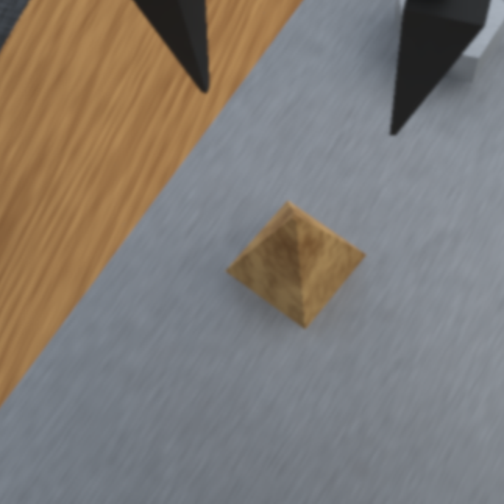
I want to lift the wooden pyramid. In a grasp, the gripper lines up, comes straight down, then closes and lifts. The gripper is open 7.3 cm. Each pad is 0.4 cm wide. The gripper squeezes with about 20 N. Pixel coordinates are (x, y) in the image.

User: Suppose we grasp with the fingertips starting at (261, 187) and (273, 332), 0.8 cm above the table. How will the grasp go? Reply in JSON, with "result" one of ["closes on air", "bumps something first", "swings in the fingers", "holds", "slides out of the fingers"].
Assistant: {"result": "slides out of the fingers"}
